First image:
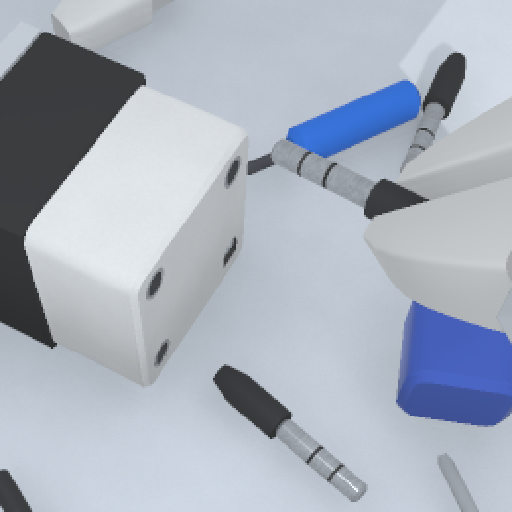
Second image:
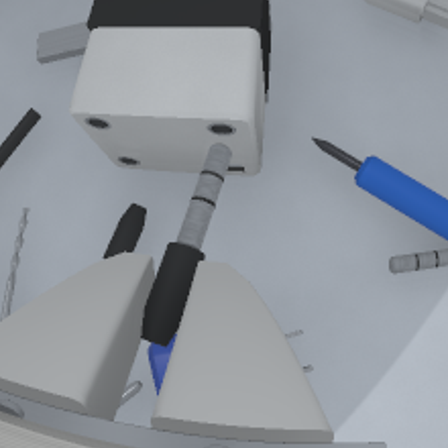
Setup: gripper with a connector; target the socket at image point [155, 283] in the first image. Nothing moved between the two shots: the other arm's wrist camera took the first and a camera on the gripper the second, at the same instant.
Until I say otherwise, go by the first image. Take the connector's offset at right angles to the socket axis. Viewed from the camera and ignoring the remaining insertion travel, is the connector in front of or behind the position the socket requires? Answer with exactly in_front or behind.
behind
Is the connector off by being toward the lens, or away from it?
Away from the lens, 16 mm.
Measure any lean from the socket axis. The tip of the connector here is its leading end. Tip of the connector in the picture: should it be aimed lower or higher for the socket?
lower
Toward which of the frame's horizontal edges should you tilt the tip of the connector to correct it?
Toward the bottom edge
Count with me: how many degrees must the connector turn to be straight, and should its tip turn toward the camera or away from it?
12.8 degrees, toward the camera.
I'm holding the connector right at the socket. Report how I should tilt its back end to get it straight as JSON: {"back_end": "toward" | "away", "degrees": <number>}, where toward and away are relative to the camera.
{"back_end": "away", "degrees": 12.8}
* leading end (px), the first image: [276, 149]
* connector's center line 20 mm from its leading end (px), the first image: [341, 181]
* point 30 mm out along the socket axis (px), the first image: [261, 334]
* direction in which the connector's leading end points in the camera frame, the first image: [-0.76, -0.52, 0.38]
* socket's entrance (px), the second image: [98, 123]
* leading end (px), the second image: [222, 147]
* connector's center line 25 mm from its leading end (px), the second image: [192, 232]
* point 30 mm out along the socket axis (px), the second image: [78, 212]
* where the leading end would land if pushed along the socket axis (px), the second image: [225, 112]
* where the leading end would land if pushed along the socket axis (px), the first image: [239, 133]
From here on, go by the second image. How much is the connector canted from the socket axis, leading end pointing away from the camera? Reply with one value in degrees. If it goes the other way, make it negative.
4.9
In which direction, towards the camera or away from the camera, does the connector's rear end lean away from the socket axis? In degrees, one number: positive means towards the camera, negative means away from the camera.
4.9
